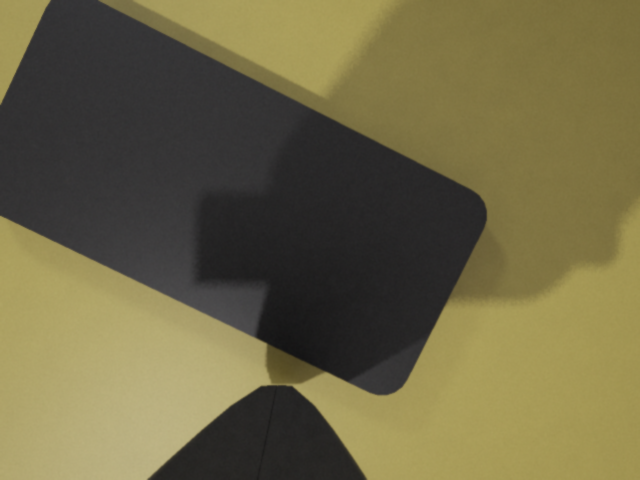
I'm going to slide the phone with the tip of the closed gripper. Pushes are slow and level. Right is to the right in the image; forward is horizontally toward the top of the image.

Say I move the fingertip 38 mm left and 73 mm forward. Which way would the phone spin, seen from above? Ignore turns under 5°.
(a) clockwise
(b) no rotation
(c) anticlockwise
a

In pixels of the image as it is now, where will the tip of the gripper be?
[146, 148]

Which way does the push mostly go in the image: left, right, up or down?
up

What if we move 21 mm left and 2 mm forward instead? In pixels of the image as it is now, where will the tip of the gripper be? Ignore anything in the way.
[206, 384]
